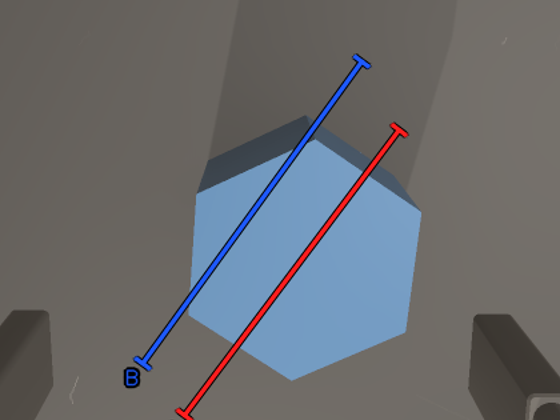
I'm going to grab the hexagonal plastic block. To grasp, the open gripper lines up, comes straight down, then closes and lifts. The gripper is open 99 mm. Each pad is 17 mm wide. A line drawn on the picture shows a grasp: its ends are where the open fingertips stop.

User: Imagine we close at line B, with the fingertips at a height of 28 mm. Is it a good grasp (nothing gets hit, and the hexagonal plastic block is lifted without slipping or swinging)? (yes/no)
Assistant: yes
